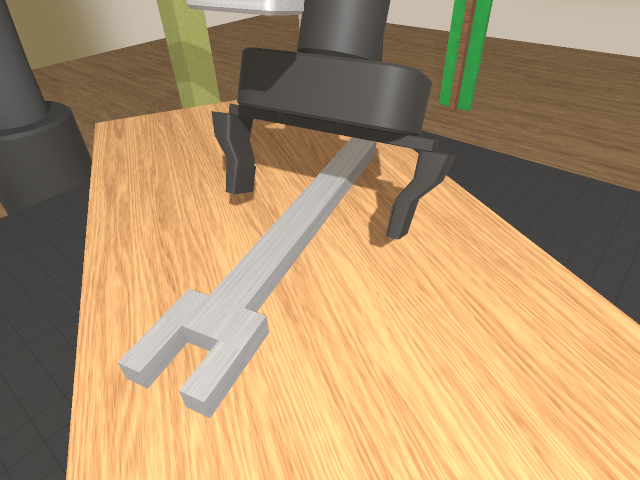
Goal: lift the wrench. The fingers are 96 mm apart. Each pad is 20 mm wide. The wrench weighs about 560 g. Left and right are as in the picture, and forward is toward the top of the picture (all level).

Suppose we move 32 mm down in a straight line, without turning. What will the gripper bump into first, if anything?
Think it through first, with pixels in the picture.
Path of the gripper's tip: [311, 211] to [313, 253]
Height above the table: 23 mm to -9 mm
After 20 mm, a finger hits the table at [249, 214].
Answer: The table
